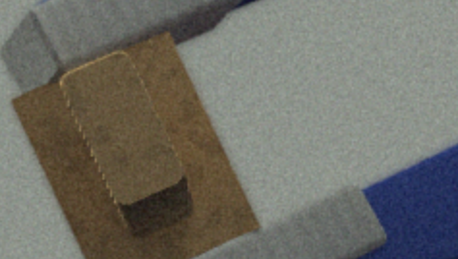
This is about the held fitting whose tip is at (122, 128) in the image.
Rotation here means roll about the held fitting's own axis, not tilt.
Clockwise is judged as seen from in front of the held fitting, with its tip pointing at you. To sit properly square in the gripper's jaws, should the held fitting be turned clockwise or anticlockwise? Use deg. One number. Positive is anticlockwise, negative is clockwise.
4

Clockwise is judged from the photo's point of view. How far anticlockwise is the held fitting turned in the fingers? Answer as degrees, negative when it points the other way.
-4

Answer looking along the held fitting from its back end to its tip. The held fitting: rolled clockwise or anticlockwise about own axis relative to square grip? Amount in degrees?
4 degrees anticlockwise
